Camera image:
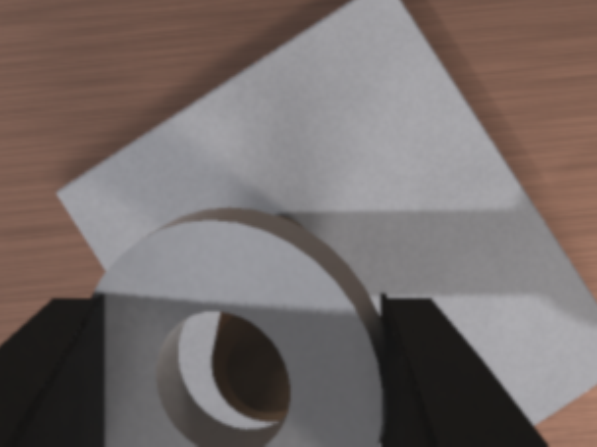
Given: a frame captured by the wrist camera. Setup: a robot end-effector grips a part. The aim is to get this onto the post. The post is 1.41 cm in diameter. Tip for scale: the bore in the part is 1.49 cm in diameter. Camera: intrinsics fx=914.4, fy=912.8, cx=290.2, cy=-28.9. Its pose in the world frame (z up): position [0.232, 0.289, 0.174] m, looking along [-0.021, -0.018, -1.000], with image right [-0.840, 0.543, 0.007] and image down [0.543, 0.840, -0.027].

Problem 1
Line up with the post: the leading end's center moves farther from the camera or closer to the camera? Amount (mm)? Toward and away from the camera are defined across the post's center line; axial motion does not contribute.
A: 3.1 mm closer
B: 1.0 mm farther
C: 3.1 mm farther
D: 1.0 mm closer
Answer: C
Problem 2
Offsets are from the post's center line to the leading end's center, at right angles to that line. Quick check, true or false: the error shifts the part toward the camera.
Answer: True
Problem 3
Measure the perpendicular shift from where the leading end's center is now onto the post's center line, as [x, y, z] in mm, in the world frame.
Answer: [-0.8, 4.6, 0.0]
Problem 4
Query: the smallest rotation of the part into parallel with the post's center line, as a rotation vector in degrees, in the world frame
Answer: [-8, -15, 0]
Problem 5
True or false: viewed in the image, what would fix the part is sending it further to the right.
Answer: True
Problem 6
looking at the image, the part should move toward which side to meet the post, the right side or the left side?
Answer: the right side
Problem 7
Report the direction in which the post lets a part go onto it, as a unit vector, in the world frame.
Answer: [0.00, 0.00, -1.00]
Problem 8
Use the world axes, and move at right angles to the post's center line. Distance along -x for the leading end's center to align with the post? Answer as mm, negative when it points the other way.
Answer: 0.8
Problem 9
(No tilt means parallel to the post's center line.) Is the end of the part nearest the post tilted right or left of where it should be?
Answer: right
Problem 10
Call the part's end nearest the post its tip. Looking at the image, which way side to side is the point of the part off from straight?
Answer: Right
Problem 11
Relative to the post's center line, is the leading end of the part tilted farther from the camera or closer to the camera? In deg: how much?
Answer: Closer, 2.9°
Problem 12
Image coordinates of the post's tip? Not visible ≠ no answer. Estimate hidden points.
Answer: [270, 369]
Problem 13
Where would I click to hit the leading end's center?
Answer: [240, 360]
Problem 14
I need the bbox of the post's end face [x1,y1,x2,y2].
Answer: [227, 325, 313, 412]
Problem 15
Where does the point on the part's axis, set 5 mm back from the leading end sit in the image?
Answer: [224, 380]
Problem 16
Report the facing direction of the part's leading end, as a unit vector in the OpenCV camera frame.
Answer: [0.29, 0.00, 0.96]
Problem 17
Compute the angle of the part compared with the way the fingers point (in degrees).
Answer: 17.1°
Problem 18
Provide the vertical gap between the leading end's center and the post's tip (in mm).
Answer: 6.1 mm
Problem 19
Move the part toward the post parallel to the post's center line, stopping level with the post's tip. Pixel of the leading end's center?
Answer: [243, 339]
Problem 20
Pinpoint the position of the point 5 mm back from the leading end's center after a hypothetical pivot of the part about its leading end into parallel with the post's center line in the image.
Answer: [238, 379]
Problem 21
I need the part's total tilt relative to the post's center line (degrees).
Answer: 17.2°
